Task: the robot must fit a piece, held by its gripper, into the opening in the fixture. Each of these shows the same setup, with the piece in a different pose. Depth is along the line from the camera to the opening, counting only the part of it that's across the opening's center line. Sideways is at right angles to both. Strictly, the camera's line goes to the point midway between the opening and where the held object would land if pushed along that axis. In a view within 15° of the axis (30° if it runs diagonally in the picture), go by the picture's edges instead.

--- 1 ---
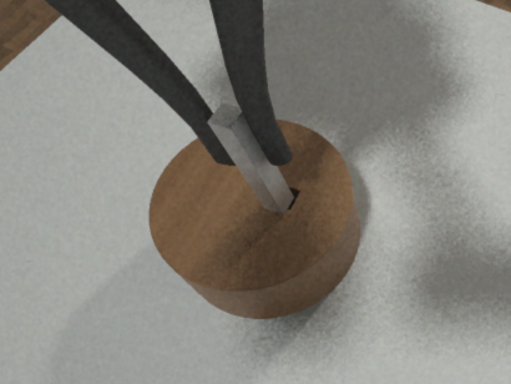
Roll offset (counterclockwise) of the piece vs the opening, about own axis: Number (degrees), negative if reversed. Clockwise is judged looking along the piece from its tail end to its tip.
-2.2

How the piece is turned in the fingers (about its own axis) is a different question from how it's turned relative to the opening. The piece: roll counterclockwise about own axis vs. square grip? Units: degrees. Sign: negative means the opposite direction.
-19.8

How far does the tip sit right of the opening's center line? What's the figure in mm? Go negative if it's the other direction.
-2.2
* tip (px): (279, 203)
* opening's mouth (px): (284, 196)

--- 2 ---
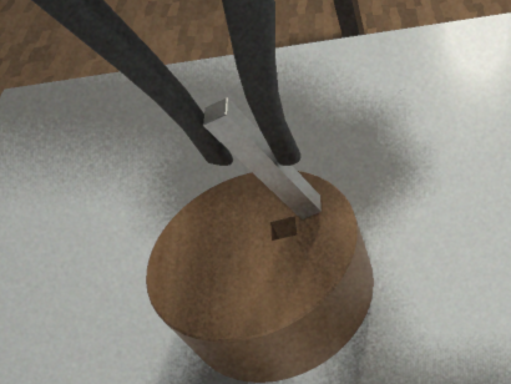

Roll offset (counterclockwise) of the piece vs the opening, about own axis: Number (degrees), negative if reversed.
-2.6

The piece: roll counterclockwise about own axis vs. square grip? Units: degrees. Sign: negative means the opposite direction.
13.5

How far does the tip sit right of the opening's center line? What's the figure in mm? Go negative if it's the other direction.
10.6
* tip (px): (311, 207)
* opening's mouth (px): (283, 228)

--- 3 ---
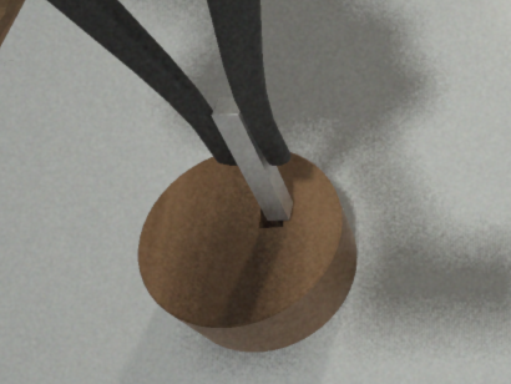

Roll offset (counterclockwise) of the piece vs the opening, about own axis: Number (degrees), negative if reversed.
-5.0

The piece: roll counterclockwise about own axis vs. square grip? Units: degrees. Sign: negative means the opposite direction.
-0.1

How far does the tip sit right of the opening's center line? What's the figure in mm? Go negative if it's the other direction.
3.2
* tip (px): (280, 212)
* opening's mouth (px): (271, 216)

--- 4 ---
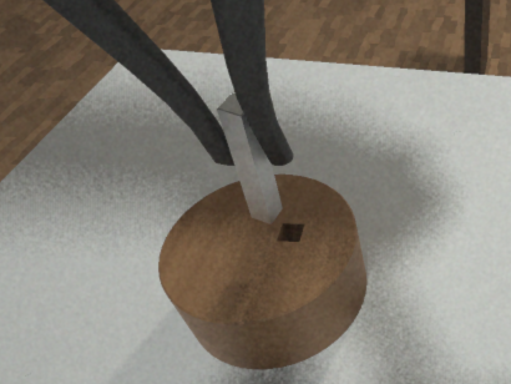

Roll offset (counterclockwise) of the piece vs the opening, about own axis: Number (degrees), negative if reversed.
-15.8

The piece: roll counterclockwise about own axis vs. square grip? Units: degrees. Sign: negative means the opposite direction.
-18.4

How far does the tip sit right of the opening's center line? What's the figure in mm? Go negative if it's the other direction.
-5.0
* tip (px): (267, 213)
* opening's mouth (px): (290, 232)

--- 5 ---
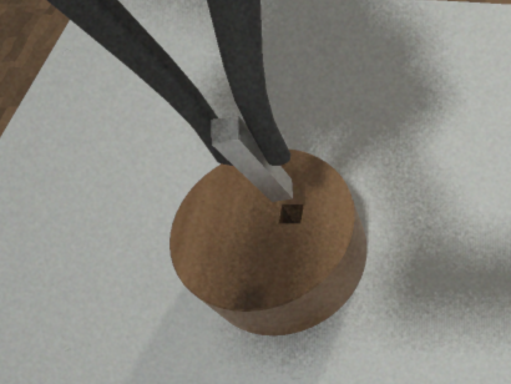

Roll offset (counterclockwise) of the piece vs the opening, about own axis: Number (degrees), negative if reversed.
9.3

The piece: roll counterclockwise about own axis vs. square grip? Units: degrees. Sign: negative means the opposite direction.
9.2

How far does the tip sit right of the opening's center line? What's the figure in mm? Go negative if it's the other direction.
1.2
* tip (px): (282, 190)
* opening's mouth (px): (291, 213)

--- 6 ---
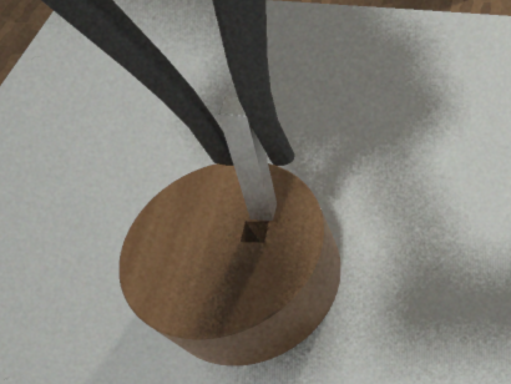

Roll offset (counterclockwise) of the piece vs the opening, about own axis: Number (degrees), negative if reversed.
0.8

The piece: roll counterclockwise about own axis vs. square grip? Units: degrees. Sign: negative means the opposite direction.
0.4

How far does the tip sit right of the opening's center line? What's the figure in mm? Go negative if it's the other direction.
5.8
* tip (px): (264, 211)
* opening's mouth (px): (254, 231)

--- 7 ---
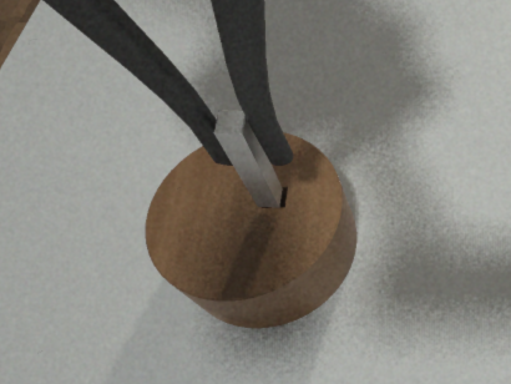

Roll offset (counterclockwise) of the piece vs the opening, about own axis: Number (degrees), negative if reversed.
-2.3

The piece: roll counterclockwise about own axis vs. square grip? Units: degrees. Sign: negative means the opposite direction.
-0.2

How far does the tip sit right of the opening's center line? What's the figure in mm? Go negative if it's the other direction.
-1.3
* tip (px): (270, 197)
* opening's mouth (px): (274, 197)

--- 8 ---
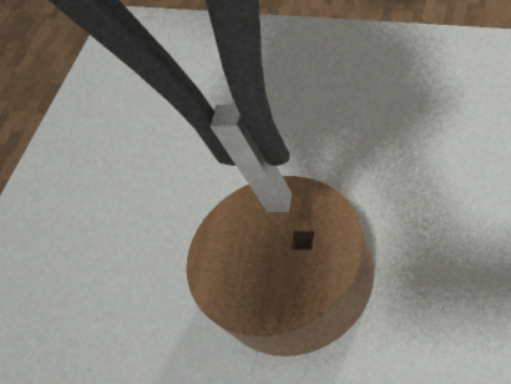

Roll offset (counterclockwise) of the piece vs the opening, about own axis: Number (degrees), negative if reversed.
0.0

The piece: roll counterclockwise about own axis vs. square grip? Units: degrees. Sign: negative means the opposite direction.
0.0

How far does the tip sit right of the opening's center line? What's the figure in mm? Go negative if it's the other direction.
0.0
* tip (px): (280, 203)
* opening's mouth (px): (302, 240)
